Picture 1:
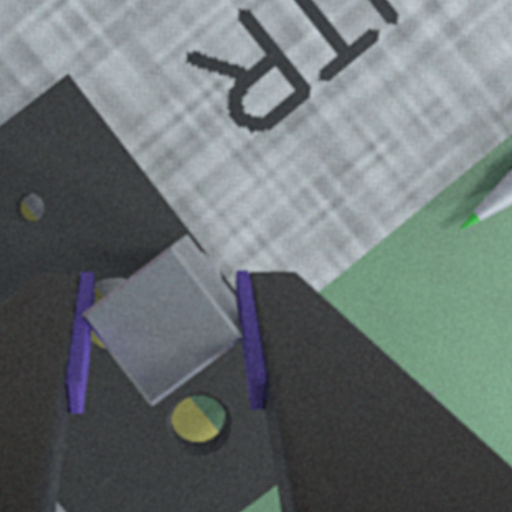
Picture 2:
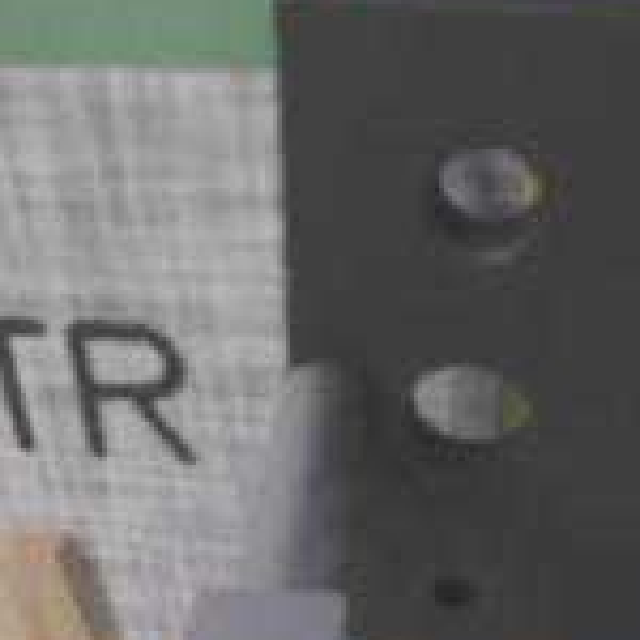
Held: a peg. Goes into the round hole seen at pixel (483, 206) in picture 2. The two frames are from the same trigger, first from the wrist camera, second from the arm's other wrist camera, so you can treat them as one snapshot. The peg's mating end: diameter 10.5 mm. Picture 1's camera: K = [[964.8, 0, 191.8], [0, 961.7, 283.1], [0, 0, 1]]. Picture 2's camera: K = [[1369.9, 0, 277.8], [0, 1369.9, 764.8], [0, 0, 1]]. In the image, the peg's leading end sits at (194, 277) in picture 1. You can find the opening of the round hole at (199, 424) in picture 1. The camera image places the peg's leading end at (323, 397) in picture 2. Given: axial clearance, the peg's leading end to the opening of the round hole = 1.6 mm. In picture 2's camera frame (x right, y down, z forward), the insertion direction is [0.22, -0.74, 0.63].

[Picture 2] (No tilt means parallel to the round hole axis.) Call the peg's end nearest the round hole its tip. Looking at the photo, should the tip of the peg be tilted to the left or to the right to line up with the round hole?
To the right.
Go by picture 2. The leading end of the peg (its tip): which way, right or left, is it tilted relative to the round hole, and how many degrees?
Left, 5°
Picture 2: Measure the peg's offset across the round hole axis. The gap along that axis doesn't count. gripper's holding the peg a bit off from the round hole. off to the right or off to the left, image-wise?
to the left
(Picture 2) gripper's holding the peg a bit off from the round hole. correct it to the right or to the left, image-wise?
to the right
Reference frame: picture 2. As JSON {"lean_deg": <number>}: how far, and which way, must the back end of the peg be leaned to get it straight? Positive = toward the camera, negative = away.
{"lean_deg": 2}
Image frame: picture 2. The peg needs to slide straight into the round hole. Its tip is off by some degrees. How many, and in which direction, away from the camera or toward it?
2 degrees, toward the camera.
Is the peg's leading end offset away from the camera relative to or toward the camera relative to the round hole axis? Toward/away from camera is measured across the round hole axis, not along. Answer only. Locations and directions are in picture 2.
away
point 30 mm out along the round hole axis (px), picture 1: (205, 466)
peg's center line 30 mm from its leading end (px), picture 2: (288, 574)
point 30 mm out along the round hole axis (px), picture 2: (442, 367)
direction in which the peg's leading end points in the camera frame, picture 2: [0.14, -0.78, 0.61]
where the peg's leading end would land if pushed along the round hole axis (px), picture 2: (326, 389)
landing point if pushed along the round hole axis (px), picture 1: (193, 276)
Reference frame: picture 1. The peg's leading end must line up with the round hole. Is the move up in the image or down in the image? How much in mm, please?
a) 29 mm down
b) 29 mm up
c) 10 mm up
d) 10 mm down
a
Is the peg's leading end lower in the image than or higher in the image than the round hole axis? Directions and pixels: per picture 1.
higher
